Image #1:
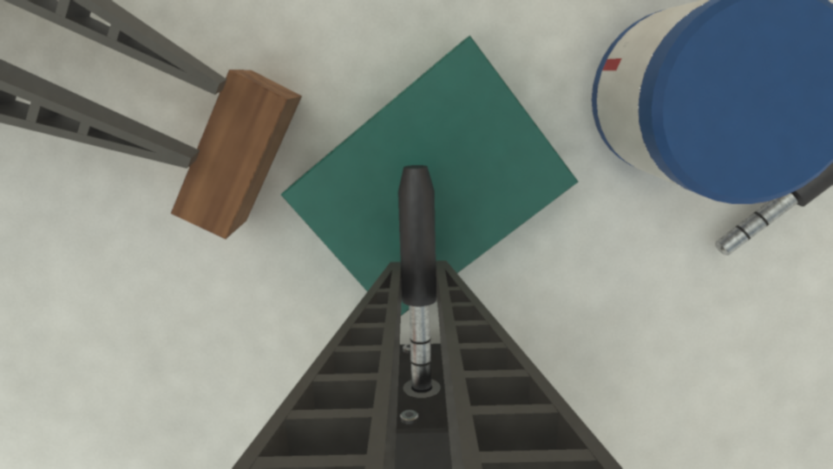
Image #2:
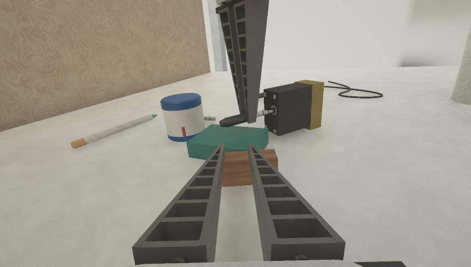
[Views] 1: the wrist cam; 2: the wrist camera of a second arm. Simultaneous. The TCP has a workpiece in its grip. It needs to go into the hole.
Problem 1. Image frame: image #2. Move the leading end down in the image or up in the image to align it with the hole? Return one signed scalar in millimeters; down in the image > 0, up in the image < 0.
0.0
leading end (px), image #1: (421, 387)
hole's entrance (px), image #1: (421, 387)
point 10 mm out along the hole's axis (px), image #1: (421, 359)
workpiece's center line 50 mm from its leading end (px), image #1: (417, 237)
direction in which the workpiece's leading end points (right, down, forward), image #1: [0.03, 0.96, 0.27]
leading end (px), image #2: (273, 110)
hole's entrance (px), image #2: (273, 110)
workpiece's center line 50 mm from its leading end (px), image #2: (237, 119)
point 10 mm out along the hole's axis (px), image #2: (266, 111)
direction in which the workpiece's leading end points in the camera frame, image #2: [0.87, -0.25, 0.42]
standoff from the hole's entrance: 0.2 mm
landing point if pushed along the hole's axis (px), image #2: (273, 110)
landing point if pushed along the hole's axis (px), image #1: (421, 387)
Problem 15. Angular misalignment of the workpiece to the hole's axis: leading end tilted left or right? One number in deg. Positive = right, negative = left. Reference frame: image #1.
0
